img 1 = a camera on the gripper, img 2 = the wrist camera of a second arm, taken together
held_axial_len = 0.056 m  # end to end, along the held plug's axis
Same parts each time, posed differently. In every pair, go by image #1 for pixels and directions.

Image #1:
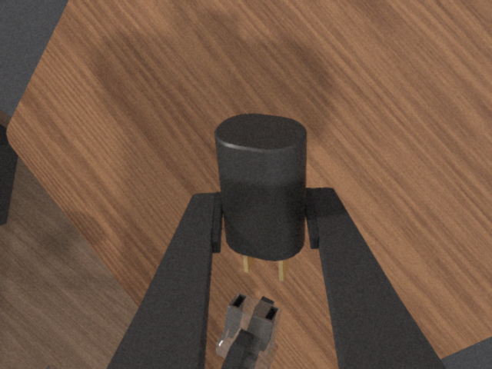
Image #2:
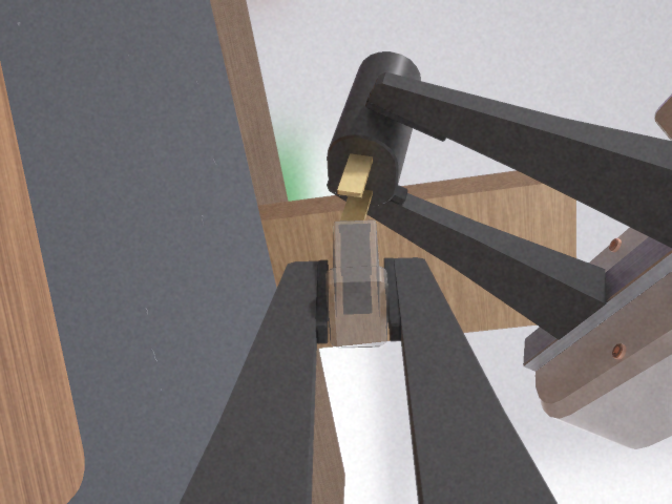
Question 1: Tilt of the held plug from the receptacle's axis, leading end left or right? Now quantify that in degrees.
Right, 10 deg
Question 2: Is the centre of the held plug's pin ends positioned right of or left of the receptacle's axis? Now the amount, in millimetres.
Right, 1.3 mm
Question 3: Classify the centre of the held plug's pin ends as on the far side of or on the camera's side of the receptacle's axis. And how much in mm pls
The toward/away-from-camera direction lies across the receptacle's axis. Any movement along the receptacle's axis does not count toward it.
Far side, 0.9 mm
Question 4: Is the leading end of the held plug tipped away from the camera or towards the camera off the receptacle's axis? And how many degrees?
Away, 12 deg
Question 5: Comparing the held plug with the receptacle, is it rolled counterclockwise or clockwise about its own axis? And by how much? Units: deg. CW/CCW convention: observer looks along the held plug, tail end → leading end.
Counterclockwise, 1 deg
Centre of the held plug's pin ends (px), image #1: (266, 270)
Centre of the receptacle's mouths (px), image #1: (255, 306)

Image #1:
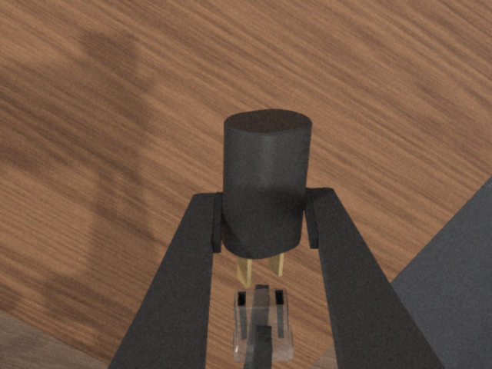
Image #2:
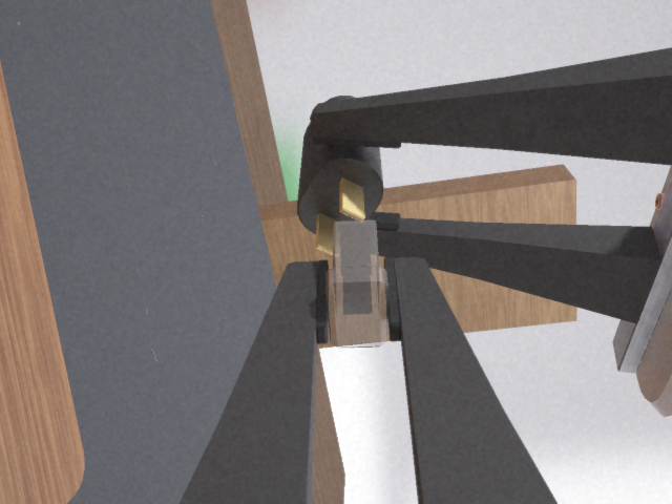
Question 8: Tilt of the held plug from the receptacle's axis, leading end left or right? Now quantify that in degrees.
Left, 5 deg
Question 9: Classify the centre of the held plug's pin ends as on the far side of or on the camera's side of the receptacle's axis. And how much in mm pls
Far side, 3.8 mm
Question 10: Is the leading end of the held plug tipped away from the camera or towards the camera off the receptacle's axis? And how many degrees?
0 deg
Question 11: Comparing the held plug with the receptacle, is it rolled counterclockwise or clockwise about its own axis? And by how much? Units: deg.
Counterclockwise, 32 deg
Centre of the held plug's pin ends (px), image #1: (259, 277)
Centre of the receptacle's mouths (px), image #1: (260, 297)

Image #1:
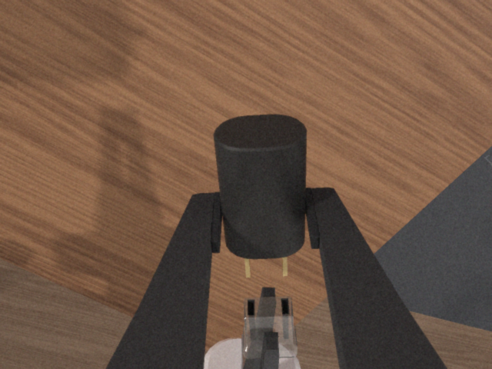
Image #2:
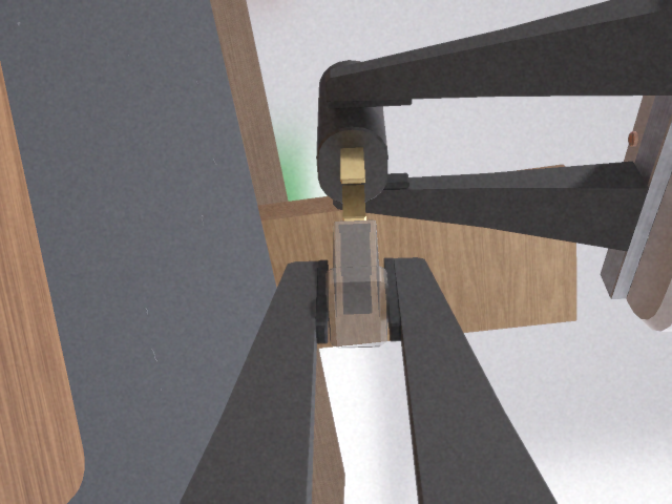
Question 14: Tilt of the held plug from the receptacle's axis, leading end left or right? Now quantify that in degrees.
0 deg
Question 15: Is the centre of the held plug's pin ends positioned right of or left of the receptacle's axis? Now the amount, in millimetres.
0.0 mm
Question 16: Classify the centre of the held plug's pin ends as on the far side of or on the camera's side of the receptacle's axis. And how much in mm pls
0.0 mm
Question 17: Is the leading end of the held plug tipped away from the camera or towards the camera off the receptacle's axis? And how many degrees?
0 deg
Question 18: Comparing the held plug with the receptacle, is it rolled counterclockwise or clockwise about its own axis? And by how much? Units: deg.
0 deg
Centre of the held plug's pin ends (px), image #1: (266, 270)
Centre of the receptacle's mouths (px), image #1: (268, 306)

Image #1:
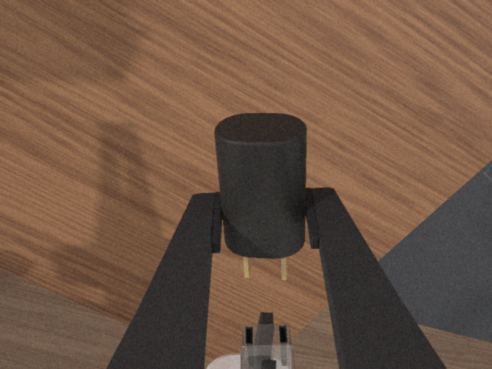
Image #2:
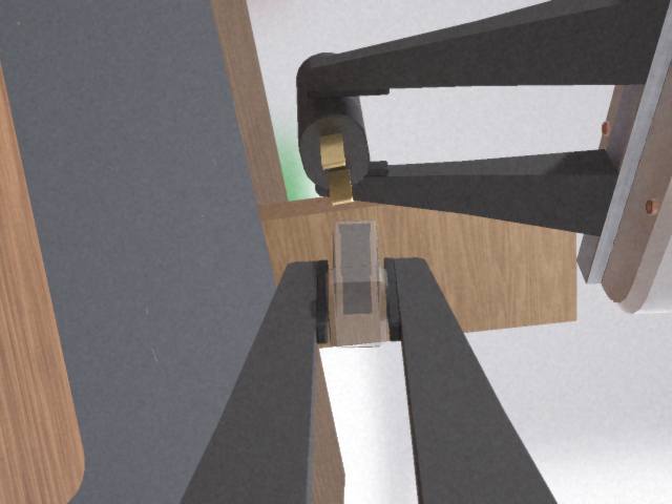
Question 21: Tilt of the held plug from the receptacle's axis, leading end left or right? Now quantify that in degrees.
0 deg
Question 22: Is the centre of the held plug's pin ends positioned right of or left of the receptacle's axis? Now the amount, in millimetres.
Right, 1.1 mm
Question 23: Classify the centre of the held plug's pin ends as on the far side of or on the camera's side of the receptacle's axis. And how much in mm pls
Far side, 4.2 mm
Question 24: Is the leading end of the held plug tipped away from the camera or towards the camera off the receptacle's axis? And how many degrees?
Towards, 3 deg
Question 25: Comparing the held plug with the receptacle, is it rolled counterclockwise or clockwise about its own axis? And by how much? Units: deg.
Clockwise, 8 deg
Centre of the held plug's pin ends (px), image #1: (266, 273)
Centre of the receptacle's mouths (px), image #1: (266, 334)

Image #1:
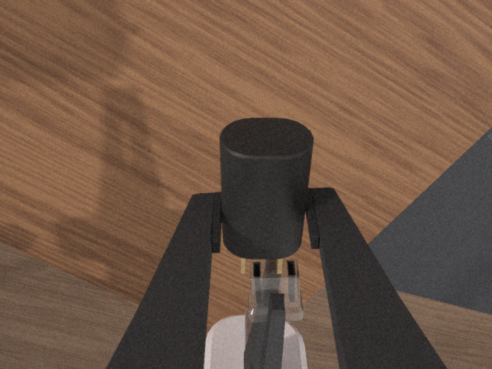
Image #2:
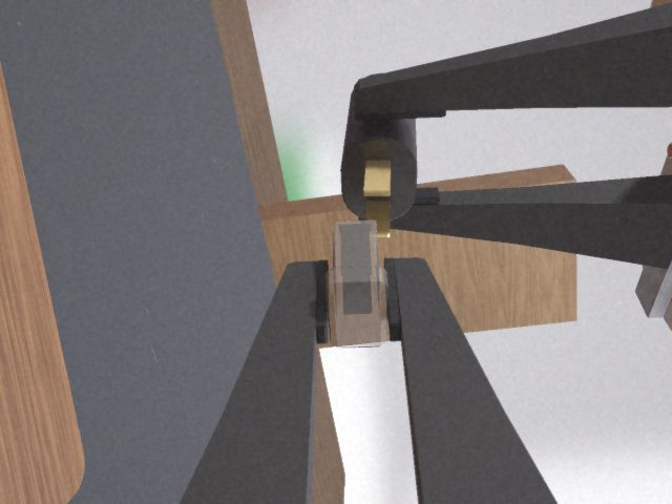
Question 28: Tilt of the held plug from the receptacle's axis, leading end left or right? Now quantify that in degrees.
Left, 4 deg
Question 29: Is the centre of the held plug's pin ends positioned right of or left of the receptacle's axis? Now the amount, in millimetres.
Left, 4.7 mm
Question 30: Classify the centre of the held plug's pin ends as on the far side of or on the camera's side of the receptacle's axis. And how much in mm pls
Camera's side, 5.6 mm
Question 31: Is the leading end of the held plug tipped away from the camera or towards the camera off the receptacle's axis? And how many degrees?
Away, 4 deg
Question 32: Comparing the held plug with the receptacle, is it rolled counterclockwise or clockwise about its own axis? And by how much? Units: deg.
0 deg
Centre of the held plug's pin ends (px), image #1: (260, 267)
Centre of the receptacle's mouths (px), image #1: (274, 268)
